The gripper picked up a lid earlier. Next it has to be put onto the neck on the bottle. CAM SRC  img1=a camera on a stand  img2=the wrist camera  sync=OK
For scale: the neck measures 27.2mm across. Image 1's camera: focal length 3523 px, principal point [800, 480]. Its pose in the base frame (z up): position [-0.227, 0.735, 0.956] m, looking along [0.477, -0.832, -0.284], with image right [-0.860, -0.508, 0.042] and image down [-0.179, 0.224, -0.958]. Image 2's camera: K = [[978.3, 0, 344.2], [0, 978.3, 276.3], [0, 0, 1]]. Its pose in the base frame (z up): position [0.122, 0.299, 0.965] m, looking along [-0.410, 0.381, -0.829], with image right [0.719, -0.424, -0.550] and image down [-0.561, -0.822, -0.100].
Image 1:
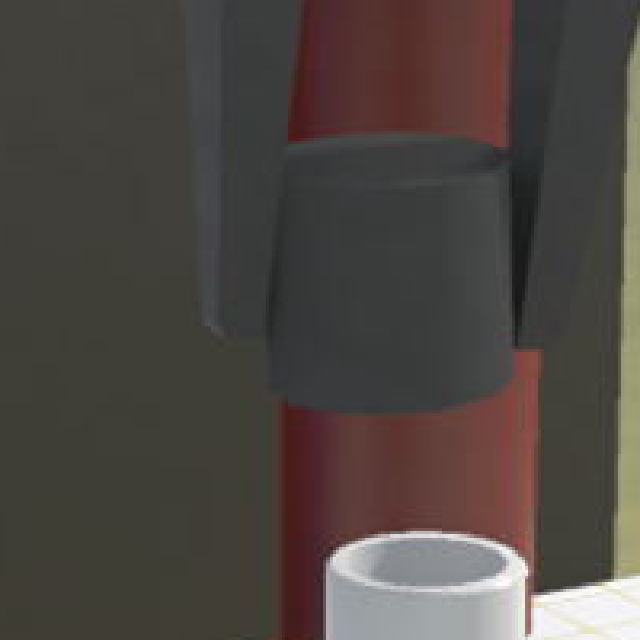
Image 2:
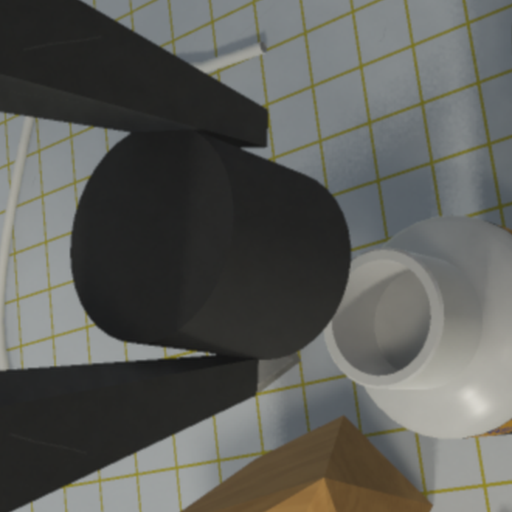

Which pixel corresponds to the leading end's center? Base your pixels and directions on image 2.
[272, 264]

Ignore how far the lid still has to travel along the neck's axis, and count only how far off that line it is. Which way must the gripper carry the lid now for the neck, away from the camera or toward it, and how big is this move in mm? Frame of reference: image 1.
Away from the camera, 7.2 mm.

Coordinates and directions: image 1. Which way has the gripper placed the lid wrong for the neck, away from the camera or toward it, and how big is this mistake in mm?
Toward the camera, 7.2 mm.

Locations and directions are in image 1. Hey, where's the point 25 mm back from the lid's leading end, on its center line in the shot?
[383, 196]

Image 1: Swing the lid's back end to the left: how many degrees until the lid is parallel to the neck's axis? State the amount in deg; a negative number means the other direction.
-3

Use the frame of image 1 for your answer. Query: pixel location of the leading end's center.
[390, 380]

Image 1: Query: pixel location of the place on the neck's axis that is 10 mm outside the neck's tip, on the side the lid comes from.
[427, 492]

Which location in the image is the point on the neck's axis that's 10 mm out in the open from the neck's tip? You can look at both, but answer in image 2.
[351, 313]

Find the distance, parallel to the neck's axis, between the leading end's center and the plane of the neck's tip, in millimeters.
27.7 mm

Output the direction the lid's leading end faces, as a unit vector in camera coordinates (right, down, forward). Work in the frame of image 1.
[0.00, 0.95, 0.31]

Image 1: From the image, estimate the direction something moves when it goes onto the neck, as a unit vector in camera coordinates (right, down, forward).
[-0.04, 0.96, 0.28]

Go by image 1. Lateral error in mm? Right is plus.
-5.1 mm

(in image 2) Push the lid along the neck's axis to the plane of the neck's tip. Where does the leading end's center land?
[359, 280]

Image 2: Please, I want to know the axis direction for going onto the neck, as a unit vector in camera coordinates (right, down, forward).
[0.55, 0.10, 0.83]

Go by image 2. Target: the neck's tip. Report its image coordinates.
[379, 317]

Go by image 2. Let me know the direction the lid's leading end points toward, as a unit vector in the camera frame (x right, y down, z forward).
[0.55, 0.15, 0.82]

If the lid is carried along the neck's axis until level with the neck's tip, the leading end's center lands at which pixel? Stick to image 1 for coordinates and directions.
[389, 577]

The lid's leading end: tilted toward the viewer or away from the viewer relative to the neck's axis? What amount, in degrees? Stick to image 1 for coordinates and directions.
Away, 1 degree

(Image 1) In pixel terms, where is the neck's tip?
[426, 561]
